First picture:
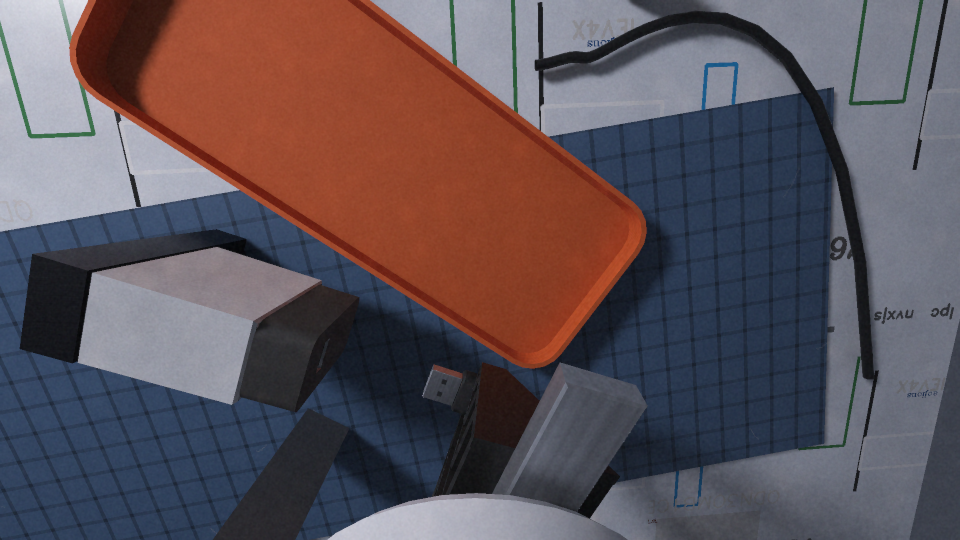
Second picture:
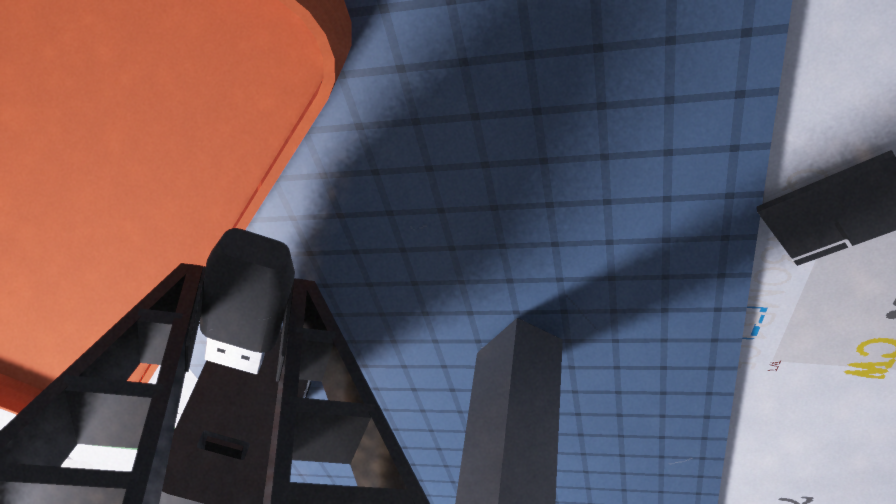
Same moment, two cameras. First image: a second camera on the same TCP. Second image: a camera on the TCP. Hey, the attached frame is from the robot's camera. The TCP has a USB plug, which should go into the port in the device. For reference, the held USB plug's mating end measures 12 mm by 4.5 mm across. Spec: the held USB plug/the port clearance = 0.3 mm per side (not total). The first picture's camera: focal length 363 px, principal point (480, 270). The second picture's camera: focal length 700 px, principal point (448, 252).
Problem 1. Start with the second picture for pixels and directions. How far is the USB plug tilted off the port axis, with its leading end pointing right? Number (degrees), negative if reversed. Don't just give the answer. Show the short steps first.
Leading end at (234, 358)
30 mm back along its center line: (249, 279)
If it were straight, that would be at (246, 279)
The difference has a component of 2.7 px right
At about 5.4 px/mm, that's 2.7 / 5.4 = 0.5 mm
Its back end leans asin(0.5 / 30) = 1° that way, so its leading end points left
So: -1
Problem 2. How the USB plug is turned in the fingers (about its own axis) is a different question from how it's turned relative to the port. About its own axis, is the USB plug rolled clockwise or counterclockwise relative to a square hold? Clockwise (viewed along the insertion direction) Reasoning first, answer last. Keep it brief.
Across its leading end, its midline runs from (207, 351) to (260, 366)
Square in the fingers, that would run from (206, 355) to (261, 362)
So it's rolled about 11° clockwise
So: Clockwise
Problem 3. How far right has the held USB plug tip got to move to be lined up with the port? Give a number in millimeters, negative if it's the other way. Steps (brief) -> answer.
Leading end at (234, 358), port at (223, 445)
Gap along the axis ≈ 39.1 mm
Pushed straight in, it lands at (222, 434)
Its miss has a component of 2.4 px left
Scale that way ≈ 3.96 px/mm
Offset = 2.4 / 3.96 = 0.6 mm
So: +0.6
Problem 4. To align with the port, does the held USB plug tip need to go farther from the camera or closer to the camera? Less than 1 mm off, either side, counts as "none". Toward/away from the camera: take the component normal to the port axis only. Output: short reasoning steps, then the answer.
The second picture: leading end at (234, 358), port at (223, 445)
The first picture: leading end at (427, 380), port at (322, 356)
Let g be the gap along the axis, d the offset away from the second picture's camera, and s the offset to the right in the second picture
s ≈ -0.6 mm
In the second picture it looks 18.6 mm out along the axis: 0.41 g + 0.91 d = 18.6
In the first picture it looks 38.7 mm out along the axis: 0.98 g + 0.15 d + 0.13 s = 38.7
Solving: g = 39.1 mm, d = 2.8 mm
So: Closer
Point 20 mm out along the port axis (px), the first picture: (376, 372)
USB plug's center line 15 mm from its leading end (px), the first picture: (465, 392)
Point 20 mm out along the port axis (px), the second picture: (229, 410)
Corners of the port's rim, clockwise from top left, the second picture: (203, 429), (250, 443), (243, 460), (196, 447)
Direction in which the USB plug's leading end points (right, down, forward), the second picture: [-0.31, 0.62, 0.72]
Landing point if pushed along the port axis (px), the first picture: (326, 350)
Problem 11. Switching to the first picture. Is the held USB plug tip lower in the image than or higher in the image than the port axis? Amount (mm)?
Higher, 2.4 mm
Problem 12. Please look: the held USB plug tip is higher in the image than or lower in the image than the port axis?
Higher
